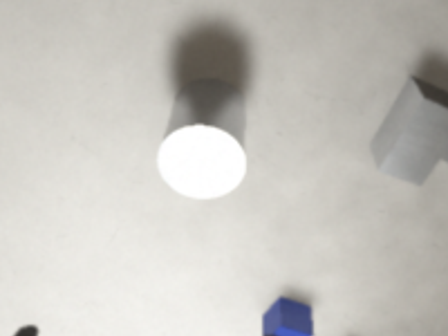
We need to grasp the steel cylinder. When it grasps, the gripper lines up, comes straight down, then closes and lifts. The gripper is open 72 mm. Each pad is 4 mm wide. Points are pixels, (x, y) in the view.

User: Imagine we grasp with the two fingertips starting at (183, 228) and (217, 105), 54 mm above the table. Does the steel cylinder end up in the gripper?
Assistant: No
